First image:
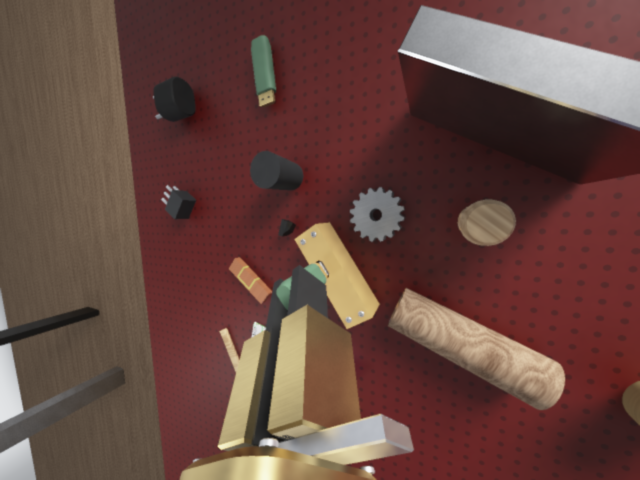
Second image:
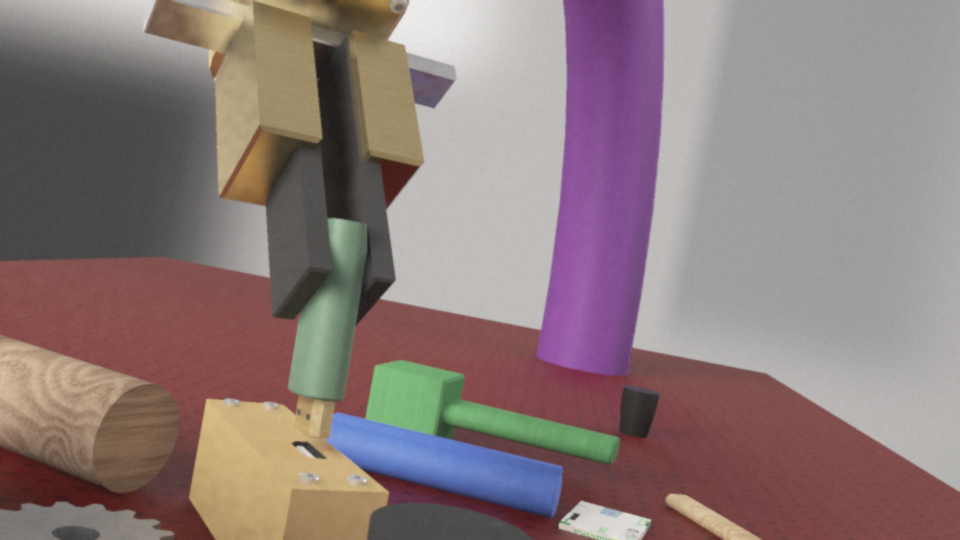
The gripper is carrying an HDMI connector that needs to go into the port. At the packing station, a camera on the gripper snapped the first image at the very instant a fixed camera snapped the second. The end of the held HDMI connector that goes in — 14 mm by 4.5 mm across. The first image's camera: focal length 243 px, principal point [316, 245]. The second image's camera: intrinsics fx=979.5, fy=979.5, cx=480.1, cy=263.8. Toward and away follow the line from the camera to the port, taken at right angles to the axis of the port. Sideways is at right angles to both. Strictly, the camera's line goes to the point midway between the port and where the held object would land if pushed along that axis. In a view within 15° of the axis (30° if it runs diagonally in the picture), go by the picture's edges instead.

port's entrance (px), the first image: [323, 269]
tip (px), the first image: [321, 271]
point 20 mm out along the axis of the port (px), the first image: [311, 275]
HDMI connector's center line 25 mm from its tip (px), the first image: [307, 282]
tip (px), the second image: [309, 433]
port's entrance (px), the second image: [307, 449]
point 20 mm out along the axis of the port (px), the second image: [322, 366]
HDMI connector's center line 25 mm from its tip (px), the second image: [325, 328]
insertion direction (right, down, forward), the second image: [-0.18, 0.98, 0.03]
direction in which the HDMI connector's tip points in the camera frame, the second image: [-0.15, 0.99, -0.04]
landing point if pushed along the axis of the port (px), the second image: [306, 448]
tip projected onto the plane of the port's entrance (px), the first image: [323, 269]

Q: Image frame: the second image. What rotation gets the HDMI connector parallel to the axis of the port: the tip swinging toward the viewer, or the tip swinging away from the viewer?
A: away

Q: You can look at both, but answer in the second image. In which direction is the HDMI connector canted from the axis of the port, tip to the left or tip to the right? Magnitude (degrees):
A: 1° right

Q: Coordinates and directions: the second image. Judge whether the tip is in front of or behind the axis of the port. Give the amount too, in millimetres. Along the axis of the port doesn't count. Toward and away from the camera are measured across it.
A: 0.7 mm behind
